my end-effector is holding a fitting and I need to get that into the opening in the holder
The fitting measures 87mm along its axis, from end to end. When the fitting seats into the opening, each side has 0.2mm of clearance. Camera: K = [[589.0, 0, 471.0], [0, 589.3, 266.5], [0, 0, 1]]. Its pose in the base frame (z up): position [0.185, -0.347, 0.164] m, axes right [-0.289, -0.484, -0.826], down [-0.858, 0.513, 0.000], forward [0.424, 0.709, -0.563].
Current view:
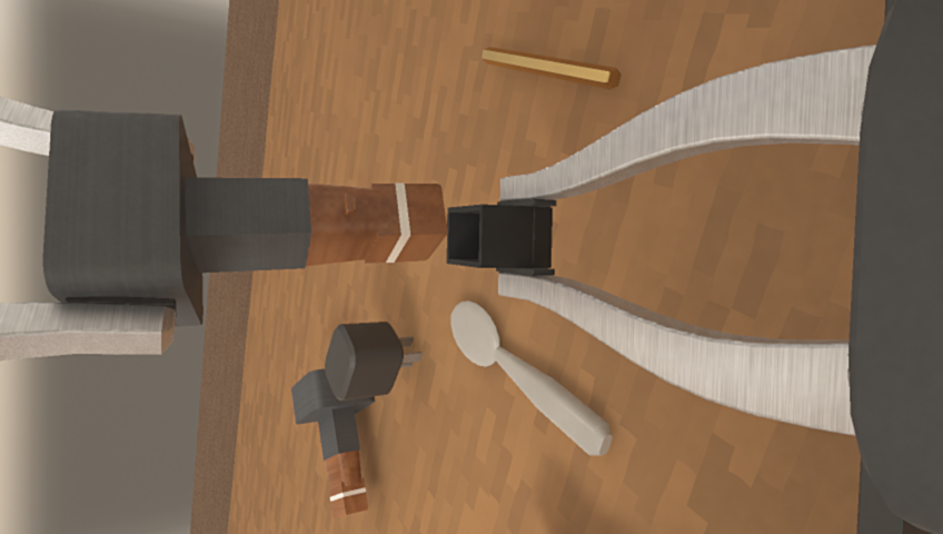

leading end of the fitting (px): [434, 224]
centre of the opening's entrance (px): [463, 236]
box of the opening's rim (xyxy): [448, 210, 479, 262]
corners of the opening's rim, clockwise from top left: [449, 212], [479, 210], [478, 262], [448, 258]
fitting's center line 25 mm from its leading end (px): [346, 225]
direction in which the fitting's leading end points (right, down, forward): [0.94, -0.04, 0.34]
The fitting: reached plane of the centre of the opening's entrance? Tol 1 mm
no
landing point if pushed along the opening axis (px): [474, 225]
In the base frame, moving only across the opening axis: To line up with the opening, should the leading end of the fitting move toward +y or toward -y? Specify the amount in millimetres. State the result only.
+y, 8.3 mm
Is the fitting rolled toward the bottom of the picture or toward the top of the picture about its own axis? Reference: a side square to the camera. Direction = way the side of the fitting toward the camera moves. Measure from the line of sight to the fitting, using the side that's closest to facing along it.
up
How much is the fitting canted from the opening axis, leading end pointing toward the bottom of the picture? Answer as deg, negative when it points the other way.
-3
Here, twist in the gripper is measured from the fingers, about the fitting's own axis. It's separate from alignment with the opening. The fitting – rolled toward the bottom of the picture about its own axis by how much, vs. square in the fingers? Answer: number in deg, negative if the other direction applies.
24
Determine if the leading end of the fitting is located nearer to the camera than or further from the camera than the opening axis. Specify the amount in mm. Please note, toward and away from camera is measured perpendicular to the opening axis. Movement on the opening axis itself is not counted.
nearer, 7.9 mm
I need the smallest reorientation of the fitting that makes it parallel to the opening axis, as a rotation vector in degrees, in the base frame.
[5, -1, 0]
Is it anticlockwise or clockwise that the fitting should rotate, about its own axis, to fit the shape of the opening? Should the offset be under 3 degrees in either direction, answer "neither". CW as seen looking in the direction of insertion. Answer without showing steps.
clockwise
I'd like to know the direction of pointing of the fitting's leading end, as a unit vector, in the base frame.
[-0.09, -0.24, -0.97]
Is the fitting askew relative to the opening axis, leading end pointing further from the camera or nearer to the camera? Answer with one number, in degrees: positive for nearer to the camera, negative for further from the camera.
5
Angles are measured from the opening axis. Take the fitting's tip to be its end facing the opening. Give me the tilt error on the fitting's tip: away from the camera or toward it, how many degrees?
Toward the camera, 5°
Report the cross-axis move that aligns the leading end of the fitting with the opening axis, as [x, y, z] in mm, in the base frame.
[1.7, 8.3, -1.3]
